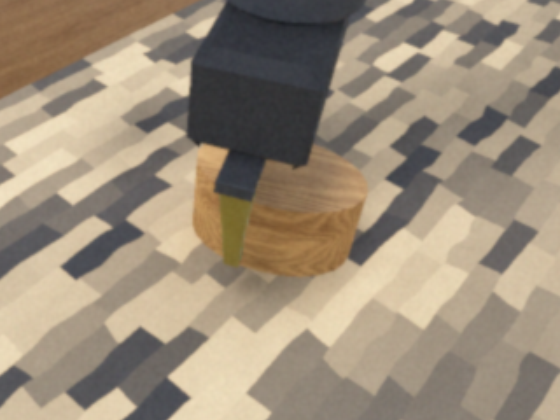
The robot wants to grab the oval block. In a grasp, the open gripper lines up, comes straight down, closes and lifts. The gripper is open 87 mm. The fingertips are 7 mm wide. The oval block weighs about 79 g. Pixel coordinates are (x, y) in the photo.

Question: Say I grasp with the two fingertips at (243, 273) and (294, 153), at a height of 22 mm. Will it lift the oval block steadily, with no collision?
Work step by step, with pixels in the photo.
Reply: Way in: clear.
The fingers overlap it by 21 mm from their tips.
Width at the pads: 49 mm
Once gripped, the pads press on it head-on.
Weight: about 79 g
Center of mass: (274, 203), 2 mm horizontally from the middle of where it's gripped
The pads can hold that.
Answer: Yes
